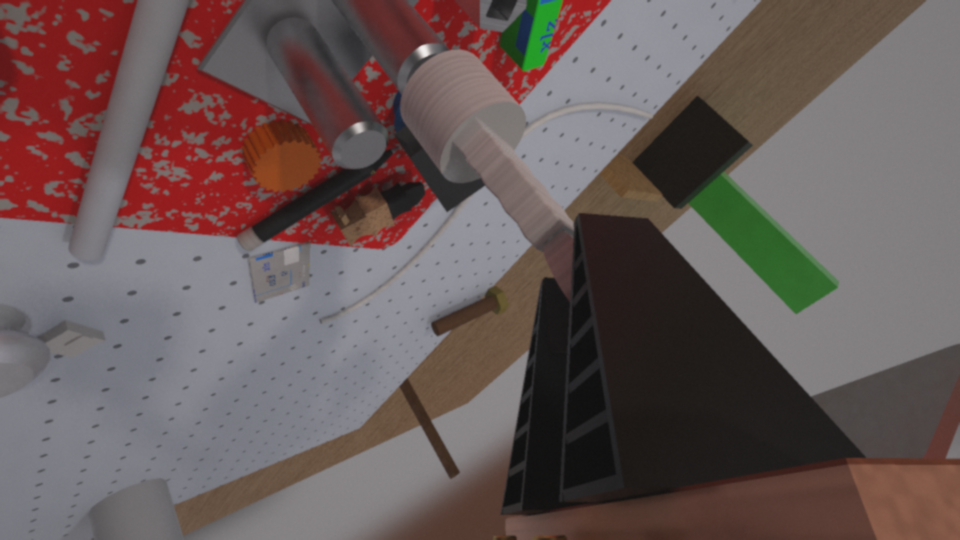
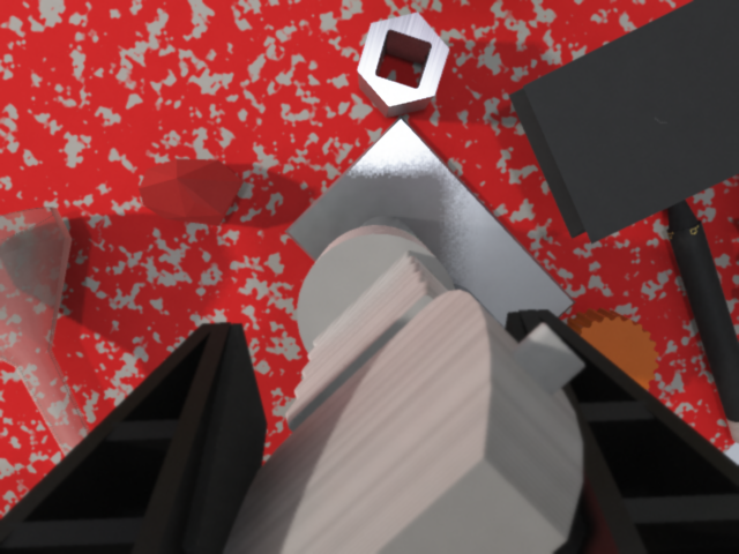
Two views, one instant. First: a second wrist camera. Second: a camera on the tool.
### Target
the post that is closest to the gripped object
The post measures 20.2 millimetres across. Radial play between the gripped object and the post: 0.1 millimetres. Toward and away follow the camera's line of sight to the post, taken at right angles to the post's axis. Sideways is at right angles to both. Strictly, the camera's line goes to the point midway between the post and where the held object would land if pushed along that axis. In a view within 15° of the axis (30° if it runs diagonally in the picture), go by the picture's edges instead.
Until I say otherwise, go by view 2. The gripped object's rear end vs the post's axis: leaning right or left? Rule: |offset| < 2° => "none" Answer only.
none
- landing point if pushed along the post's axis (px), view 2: [376, 282]
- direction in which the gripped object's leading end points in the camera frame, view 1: [-0.53, -0.76, 0.36]
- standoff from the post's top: 11.5 mm
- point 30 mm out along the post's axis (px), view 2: [396, 296]
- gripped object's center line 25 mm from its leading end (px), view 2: [378, 317]
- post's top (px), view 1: [429, 77]

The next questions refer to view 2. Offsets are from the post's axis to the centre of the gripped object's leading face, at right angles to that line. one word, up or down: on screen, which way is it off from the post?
down
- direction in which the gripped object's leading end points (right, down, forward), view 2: [0.00, -0.15, 0.99]
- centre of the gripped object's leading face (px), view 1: [442, 93]
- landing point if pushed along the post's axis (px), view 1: [423, 69]
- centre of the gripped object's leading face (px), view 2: [376, 291]
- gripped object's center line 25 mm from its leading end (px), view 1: [488, 150]
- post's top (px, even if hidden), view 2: [390, 272]
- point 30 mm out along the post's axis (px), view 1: [480, 141]
